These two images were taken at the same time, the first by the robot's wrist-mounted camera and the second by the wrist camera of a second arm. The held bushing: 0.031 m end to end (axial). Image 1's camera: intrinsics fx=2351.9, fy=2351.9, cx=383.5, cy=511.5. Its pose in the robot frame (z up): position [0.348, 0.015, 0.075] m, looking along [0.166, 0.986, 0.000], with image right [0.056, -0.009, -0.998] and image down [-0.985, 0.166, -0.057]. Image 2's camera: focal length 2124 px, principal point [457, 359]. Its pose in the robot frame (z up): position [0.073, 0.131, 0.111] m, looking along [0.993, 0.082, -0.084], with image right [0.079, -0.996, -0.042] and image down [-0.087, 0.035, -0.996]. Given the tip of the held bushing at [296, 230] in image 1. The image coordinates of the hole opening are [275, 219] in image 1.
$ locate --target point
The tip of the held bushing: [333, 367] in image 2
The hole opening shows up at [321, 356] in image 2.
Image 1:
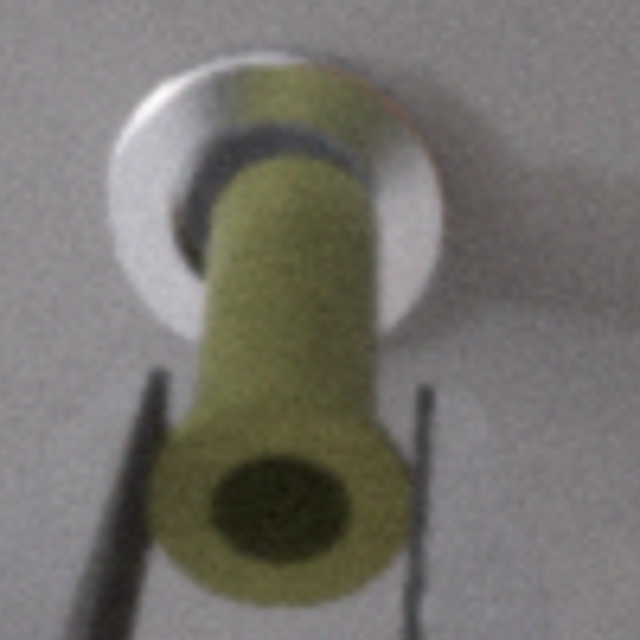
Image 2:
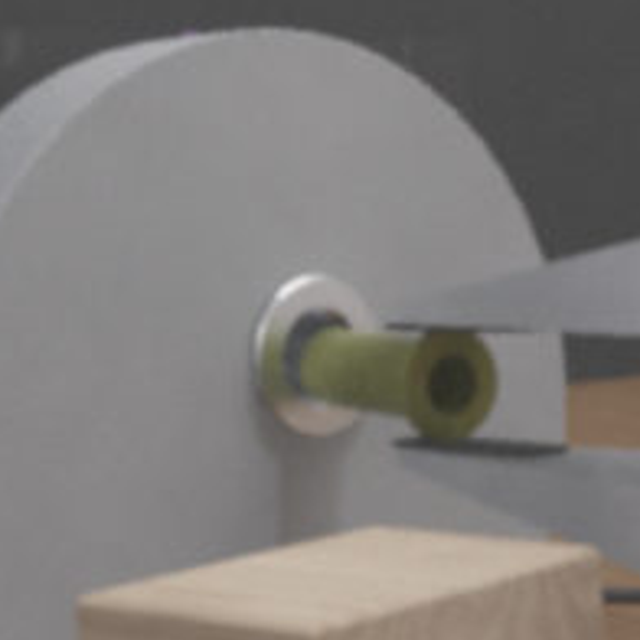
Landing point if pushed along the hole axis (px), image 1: [298, 215]
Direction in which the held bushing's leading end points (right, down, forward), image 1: [0.00, -0.64, 0.77]

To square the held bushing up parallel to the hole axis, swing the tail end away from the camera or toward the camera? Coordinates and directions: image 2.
Away

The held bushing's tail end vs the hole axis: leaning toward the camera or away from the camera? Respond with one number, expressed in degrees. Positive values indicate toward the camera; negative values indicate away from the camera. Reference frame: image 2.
7
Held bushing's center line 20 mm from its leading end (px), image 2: [407, 378]
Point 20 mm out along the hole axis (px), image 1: [253, 353]
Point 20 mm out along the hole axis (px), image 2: [407, 360]

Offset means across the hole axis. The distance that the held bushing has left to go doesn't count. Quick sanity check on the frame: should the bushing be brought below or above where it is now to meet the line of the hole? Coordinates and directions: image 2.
Above

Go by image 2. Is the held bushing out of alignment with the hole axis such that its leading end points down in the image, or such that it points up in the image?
Up
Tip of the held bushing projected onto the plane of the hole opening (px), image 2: [323, 366]

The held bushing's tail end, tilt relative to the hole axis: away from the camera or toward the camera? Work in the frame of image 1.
Away

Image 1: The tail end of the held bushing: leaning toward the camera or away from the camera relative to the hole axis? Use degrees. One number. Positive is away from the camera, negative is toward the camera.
7
